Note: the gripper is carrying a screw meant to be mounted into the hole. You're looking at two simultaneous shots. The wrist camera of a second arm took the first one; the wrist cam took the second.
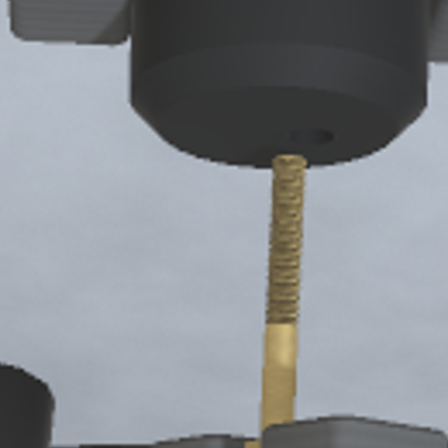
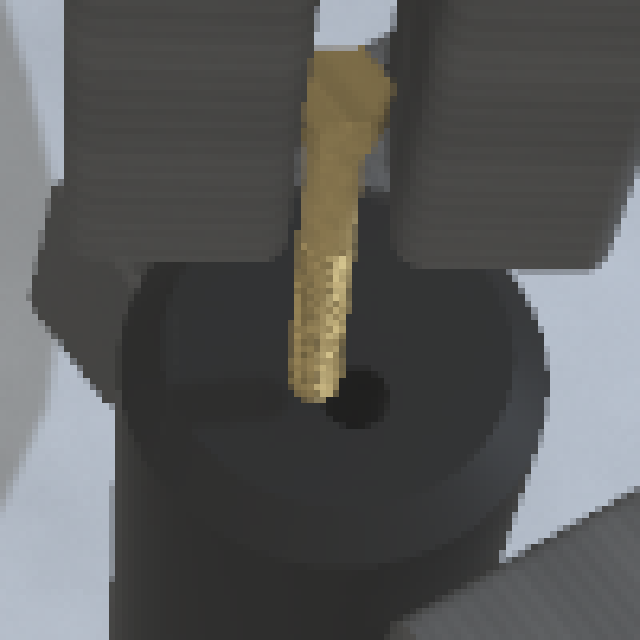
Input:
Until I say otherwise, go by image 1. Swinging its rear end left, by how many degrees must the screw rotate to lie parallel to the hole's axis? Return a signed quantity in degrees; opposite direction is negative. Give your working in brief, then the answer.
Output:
Leading end at (289, 159)
20 mm back along its center line: (278, 388)
If it were straight, that would be at (284, 387)
The difference has a component of 6.0 px left
At about 11.77 px/mm, that's 6.0 / 11.77 = 0.5 mm
Its rear end leans asin(0.5 / 20) = 1° that way, so its leading end points right
Answer: -1

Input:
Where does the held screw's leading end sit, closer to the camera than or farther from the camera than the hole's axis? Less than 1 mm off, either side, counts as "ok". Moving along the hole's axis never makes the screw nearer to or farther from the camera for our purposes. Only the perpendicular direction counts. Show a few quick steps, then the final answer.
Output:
Image 1: leading end at (289, 159), hole at (311, 136)
Image 2: leading end at (314, 379), hole at (355, 397)
Let g be the gap along the axis, d the offset away from image 1's camera, and s the offset to the right in image 1
s ≈ -1.8 mm
In image 1 it looks 2.0 mm out along the axis: 0.94 g + 0.33 d = 2.0
In image 2 it looks 0.5 mm out along the axis: 0.5 g - 0.69 d - 0.52 s = 0.5
Solving: g = 1.5 mm, d = 1.7 mm
Answer: Farther
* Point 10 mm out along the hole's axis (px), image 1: (309, 250)
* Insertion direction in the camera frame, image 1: [0.03, -0.99, 0.13]
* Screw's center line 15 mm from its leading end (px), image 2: (327, 229)
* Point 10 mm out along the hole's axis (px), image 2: (374, 302)
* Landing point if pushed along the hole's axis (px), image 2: (311, 392)
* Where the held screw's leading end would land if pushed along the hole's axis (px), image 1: (290, 143)

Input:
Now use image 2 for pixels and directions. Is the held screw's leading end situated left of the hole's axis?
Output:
Yes
